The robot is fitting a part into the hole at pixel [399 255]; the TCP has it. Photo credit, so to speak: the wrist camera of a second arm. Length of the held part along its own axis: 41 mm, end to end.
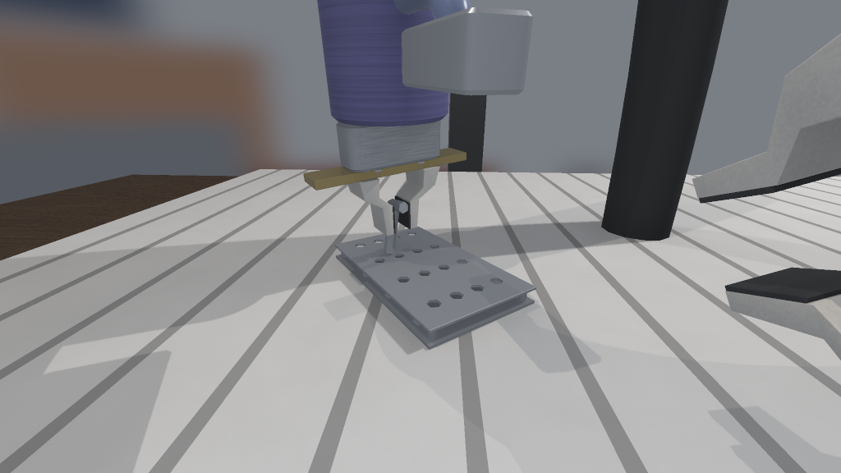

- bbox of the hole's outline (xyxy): [393, 253, 404, 257]
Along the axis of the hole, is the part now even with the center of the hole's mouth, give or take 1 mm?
yes
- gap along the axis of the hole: 1.0 mm
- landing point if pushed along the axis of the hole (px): [388, 254]
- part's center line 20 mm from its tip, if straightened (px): [388, 228]
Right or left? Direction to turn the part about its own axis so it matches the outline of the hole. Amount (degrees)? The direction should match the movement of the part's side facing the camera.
Can't tell exactly from this view: probably between 7.0° left and 35.0° right. A closer look or another angle would help.
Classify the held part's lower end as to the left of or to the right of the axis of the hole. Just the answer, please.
left
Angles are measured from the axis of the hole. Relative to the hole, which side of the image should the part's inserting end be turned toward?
Right
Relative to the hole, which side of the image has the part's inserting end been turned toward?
Left
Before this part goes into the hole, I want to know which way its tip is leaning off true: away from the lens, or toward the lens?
Toward the lens
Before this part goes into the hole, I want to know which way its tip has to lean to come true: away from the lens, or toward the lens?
Away from the lens
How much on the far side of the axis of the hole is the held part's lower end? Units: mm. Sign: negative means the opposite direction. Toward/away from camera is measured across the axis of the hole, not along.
2.7
